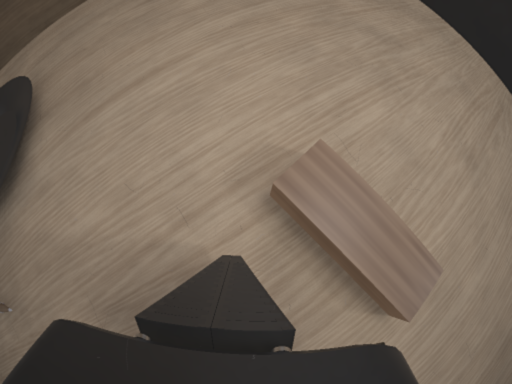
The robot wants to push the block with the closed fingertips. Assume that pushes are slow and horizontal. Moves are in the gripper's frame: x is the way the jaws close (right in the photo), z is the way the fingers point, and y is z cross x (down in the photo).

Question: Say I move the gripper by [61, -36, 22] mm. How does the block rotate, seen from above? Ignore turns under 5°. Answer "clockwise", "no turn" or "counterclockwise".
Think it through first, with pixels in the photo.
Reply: The push goes from [232, 268] to [349, 187].
In the photo, it goes mostly right.
The center of mass is at [362, 235].
The push's line passes above the center of mass.
Pushing right, above the center of mass, turns it clockwise.
Answer: clockwise
